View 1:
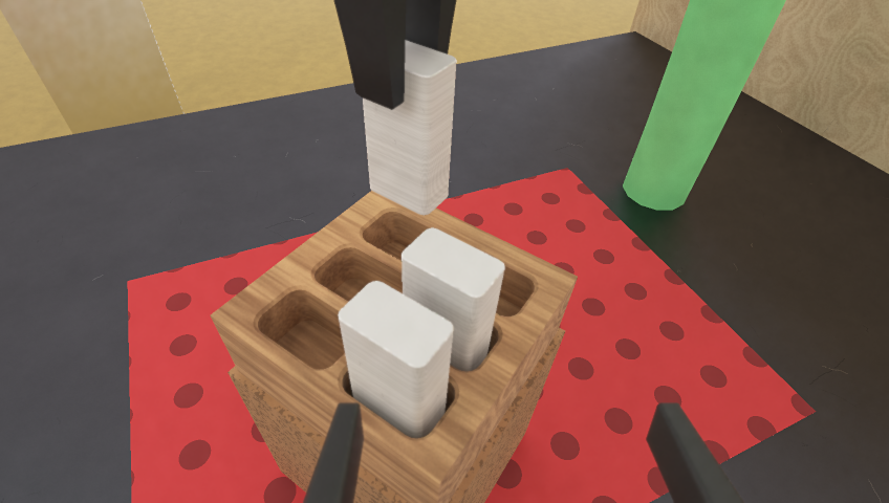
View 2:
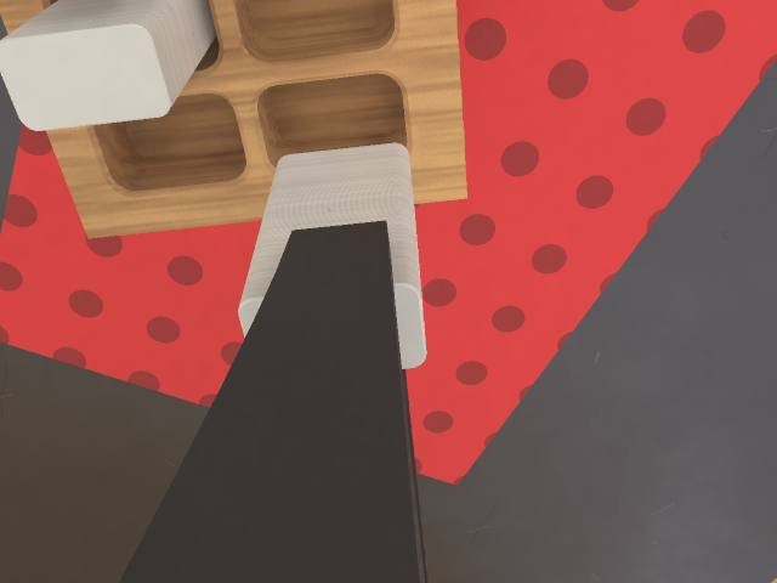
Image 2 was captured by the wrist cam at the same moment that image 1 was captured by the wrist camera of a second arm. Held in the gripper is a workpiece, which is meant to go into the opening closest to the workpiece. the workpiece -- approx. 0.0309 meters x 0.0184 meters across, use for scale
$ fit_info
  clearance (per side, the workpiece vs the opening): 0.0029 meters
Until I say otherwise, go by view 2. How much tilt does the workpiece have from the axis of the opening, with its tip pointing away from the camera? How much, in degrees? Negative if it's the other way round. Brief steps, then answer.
If it were straight, the workpiece would be seen about 26° from end-on
It's seen about 26° from end-on
Its back end leans 26 - 26 = 0°
So: 0
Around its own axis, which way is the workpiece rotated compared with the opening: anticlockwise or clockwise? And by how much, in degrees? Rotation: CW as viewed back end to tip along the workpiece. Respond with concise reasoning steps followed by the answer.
Across its tip, its midline runs from (282, 191) to (411, 177)
Matched to the opening, that would run from (282, 191) to (411, 177)
So it's rolled about 0°
So: 0°
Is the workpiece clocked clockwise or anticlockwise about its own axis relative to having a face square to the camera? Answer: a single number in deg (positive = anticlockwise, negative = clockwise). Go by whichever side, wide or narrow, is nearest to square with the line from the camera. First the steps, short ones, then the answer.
Across its tip, its midline runs from (282, 191) to (411, 177)
Square to the camera, that would run from (281, 178) to (411, 189)
So it's rolled about 12° anticlockwise
So: 12
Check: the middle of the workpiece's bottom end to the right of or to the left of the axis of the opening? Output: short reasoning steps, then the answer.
Tip at (346, 184), opening at (333, 127)
Gap along the axis ≈ 19.5 mm
Pushed straight in, it lands at (349, 150)
Its miss has a component of 18.4 px to the right
Scale that way ≈ 3.91 px/mm
Offset = 18.4 / 3.91 = 4.7 mm
So: right
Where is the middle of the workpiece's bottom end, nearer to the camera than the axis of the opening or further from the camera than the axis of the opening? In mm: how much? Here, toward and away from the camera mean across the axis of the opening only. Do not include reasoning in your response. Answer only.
further, 5.7 mm
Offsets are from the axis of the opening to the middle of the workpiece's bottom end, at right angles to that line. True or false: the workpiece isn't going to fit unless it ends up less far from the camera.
True
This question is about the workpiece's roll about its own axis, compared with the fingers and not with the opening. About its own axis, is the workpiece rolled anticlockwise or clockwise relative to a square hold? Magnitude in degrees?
0°
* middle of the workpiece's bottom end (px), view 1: (408, 191)
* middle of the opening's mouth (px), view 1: (405, 236)
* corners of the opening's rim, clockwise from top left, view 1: (356, 234), (390, 206), (455, 238), (423, 270)
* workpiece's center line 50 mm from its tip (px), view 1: (407, 80)
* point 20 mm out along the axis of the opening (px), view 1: (405, 201)
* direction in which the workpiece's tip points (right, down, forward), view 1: [-0.04, 0.68, 0.73]
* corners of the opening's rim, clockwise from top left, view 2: (251, 89), (400, 72), (409, 163), (271, 178)
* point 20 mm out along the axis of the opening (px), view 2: (328, 160)
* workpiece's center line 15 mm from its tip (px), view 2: (344, 213)
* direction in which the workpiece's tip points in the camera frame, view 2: [-0.01, -0.56, 0.83]
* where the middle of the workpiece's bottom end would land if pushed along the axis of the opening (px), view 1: (409, 225)
